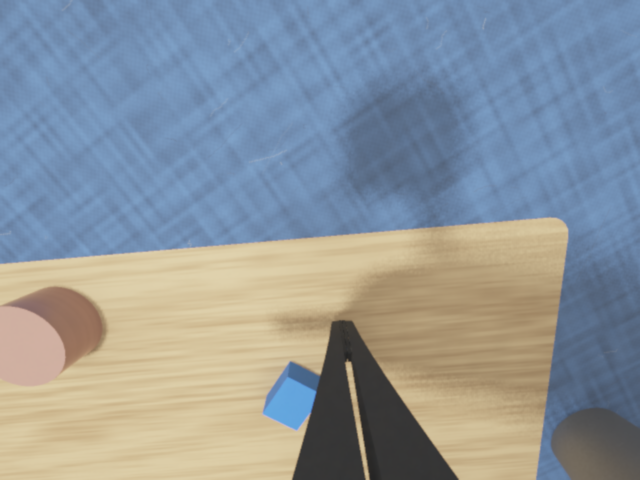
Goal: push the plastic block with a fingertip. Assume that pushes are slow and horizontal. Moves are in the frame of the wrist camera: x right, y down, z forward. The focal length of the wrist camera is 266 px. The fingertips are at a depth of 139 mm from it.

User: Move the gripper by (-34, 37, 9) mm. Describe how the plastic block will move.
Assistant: It slides, and turns counterclockwise by about 45° (seen from above).

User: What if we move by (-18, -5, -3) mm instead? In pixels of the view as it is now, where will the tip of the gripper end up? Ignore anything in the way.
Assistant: (307, 316)

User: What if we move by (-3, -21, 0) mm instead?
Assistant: (336, 283)
